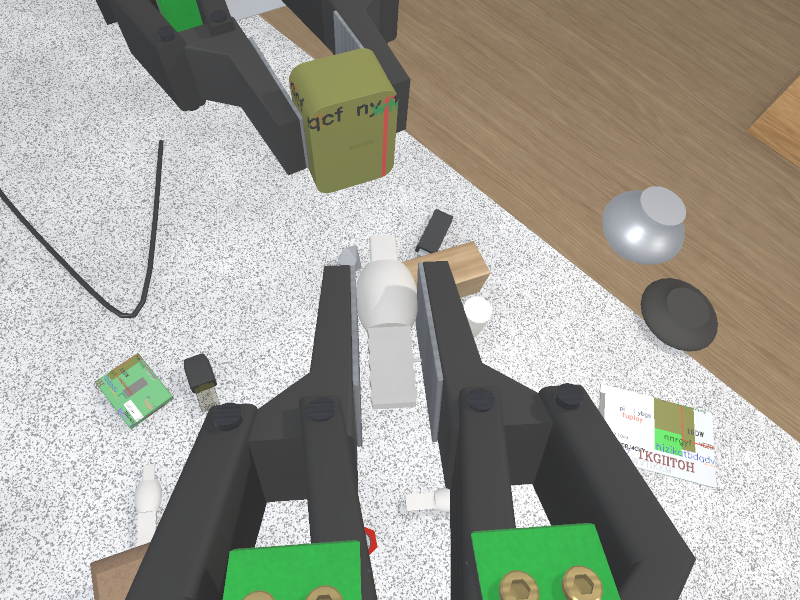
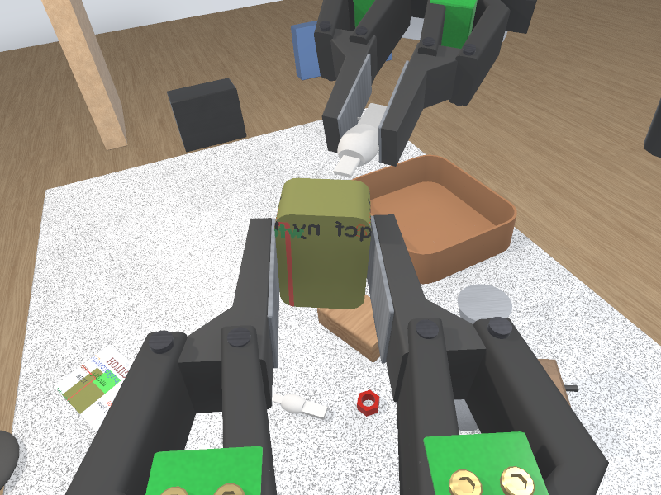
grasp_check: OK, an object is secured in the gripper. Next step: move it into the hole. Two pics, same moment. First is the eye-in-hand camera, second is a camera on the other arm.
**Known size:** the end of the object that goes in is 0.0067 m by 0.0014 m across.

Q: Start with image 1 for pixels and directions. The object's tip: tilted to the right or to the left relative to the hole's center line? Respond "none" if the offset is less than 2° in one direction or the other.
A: right
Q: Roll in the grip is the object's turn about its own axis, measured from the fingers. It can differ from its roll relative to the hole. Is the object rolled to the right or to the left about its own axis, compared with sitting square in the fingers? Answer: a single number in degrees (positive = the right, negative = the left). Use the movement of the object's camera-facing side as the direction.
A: 0
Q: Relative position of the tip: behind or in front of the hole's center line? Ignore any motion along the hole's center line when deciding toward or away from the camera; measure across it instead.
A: in front
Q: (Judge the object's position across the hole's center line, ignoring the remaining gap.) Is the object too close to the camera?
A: Yes.
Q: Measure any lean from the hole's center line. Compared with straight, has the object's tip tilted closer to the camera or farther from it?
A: Farther from the camera.
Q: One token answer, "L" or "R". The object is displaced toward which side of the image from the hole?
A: L
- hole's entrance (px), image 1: [362, 145]
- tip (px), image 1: [382, 237]
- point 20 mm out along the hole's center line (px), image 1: [389, 200]
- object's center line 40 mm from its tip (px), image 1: [392, 384]
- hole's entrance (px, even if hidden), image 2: [318, 228]
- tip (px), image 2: [342, 174]
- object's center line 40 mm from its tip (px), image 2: [377, 114]
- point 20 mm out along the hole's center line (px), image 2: [322, 188]
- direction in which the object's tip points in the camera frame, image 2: [-0.37, 0.68, -0.63]
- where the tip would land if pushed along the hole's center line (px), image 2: [339, 229]
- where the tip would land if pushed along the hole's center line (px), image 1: [341, 151]
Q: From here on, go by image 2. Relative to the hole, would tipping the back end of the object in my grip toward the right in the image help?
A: No
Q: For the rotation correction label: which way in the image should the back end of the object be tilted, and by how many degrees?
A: Left, 19°
